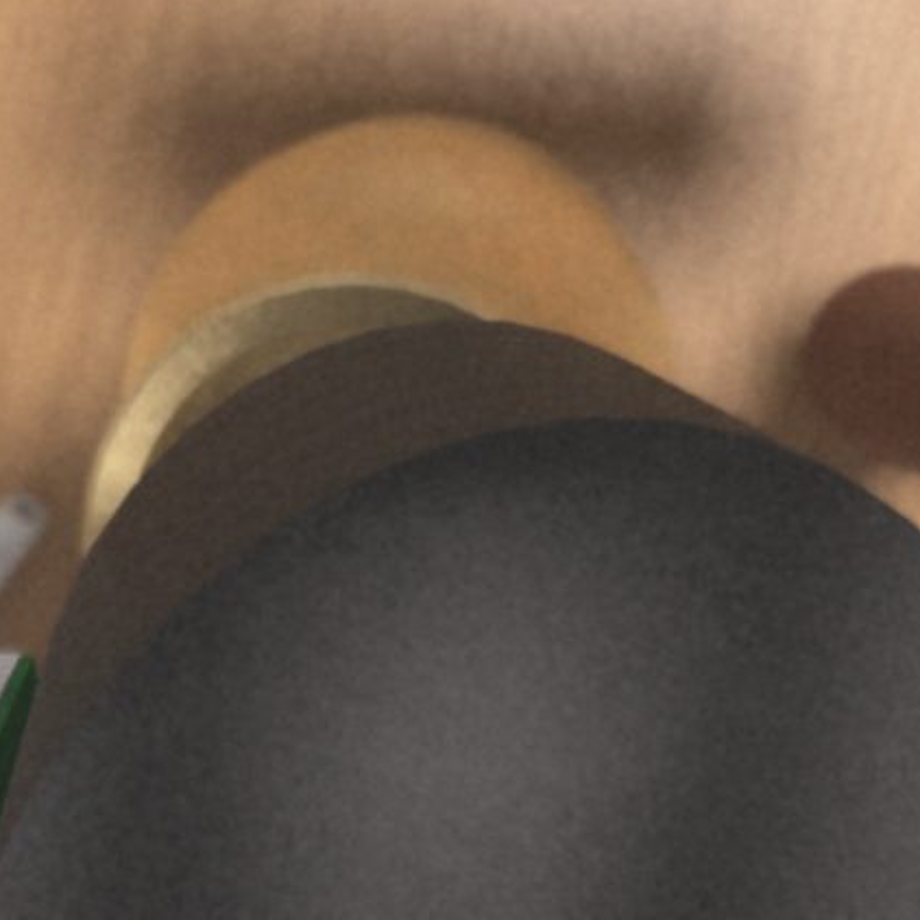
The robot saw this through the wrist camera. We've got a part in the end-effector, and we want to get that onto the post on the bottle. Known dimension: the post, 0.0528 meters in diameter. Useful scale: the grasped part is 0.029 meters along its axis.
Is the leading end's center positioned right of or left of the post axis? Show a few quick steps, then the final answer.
Leading end at x=447, y=713, post at x=354, y=551
Gap along the axis ≈ 26.5 mm
Pushed straight on, it lands at x=461, y=553
Its miss has a component of 105.5 px right
Scale that way ≈ 10.58 px/mm
Offset = 105.5 / 10.58 = 10.0 mm
Final answer: right

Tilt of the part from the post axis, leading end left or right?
left

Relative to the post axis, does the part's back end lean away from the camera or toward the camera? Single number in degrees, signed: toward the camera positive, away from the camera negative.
6

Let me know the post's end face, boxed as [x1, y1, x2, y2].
[89, 285, 621, 814]

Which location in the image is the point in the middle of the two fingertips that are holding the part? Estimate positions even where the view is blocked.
x=498, y=741

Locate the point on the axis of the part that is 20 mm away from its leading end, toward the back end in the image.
x=527, y=898
